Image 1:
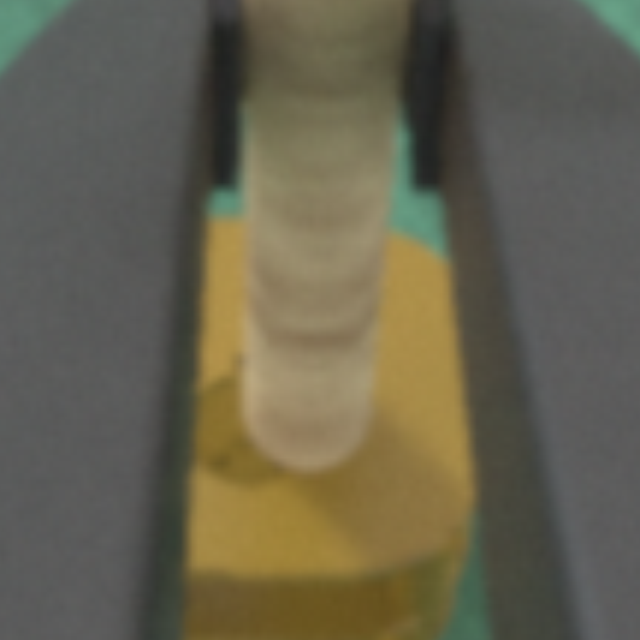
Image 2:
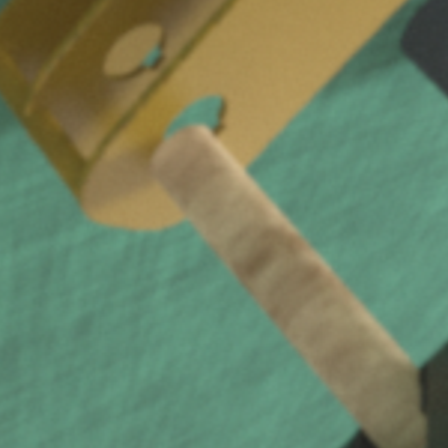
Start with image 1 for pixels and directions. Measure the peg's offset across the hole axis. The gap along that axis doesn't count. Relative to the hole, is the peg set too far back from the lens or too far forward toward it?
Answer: Too far back from the lens, 2 mm.

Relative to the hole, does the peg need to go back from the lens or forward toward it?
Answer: Forward toward the lens, 2 mm.

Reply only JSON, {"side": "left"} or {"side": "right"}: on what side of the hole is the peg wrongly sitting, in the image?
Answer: {"side": "right"}

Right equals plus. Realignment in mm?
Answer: -5 mm

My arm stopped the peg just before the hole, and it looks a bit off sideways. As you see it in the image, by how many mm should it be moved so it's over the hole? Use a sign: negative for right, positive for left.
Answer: +5 mm
